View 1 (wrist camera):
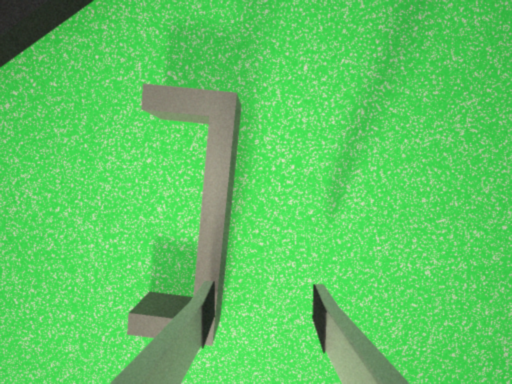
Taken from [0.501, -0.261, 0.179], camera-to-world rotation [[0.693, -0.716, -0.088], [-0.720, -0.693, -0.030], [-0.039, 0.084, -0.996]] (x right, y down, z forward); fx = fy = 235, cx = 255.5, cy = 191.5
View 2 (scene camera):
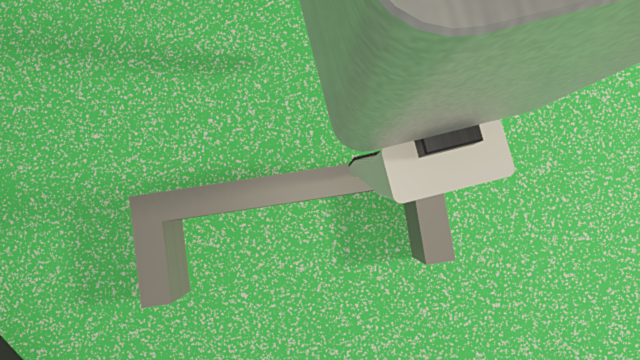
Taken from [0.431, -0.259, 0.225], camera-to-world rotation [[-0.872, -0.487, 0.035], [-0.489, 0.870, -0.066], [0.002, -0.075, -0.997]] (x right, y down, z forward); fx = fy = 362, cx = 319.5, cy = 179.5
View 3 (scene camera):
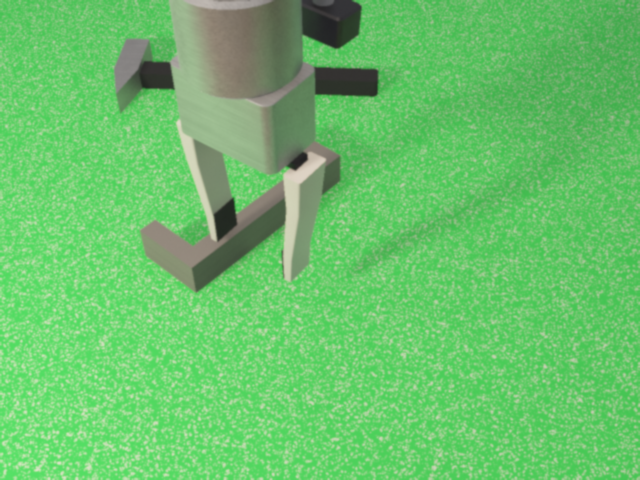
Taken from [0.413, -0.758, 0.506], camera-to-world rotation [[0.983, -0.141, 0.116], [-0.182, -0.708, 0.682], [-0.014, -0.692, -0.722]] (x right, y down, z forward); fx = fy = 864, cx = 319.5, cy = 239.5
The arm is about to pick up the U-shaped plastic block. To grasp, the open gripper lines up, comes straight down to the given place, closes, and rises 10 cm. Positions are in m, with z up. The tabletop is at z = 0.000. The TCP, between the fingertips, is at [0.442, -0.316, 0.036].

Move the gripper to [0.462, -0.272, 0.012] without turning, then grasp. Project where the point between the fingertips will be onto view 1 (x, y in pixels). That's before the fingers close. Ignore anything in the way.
[240, 221]

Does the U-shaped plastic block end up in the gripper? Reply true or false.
true

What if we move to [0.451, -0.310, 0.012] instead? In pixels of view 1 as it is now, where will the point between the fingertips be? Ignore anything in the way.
[266, 268]
